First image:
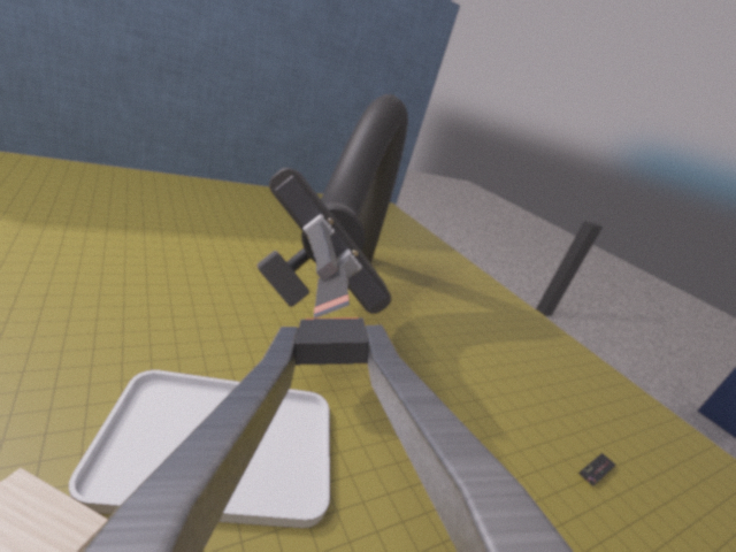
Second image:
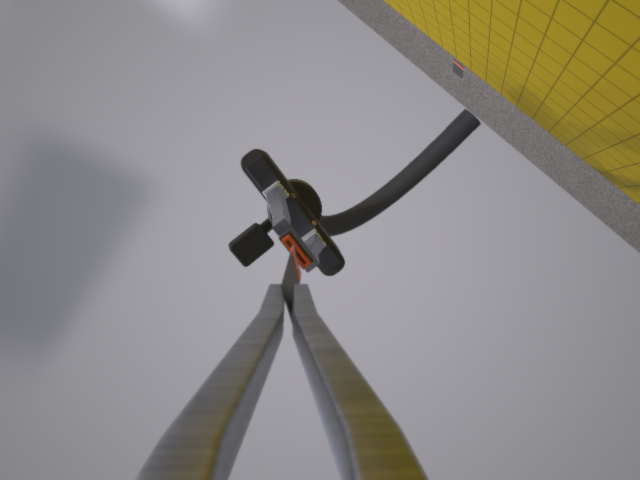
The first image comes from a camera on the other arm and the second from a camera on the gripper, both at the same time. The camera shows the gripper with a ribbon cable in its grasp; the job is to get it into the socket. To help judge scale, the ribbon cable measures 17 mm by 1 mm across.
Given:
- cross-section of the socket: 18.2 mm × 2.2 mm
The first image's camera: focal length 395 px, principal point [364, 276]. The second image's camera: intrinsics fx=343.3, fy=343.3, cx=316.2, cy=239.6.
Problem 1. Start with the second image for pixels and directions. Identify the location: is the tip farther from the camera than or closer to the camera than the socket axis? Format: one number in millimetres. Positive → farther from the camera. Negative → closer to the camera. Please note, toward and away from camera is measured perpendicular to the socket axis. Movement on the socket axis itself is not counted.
-0.5
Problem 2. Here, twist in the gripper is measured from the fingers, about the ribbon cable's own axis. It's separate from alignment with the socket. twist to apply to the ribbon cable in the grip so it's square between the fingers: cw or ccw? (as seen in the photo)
cw
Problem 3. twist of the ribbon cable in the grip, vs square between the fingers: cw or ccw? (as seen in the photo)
ccw
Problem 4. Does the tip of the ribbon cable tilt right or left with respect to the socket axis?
Right
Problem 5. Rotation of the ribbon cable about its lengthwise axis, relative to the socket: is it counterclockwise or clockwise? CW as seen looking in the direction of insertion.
Clockwise
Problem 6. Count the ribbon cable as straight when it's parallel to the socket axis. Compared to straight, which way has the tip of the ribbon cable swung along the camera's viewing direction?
Toward the camera
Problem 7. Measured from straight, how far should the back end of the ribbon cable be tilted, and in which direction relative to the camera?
3°, toward the camera
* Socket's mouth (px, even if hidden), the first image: [332, 324]
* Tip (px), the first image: [331, 311]
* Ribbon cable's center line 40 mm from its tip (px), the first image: [331, 281]
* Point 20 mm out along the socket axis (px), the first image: [332, 308]
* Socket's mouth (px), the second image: [296, 252]
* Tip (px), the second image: [296, 260]
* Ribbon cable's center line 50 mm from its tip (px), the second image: [287, 302]
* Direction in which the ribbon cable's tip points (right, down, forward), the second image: [0.02, -0.28, 0.96]
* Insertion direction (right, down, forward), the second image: [-0.07, -0.22, 0.97]
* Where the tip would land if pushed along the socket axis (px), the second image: [296, 251]
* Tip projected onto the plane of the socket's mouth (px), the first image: [331, 324]
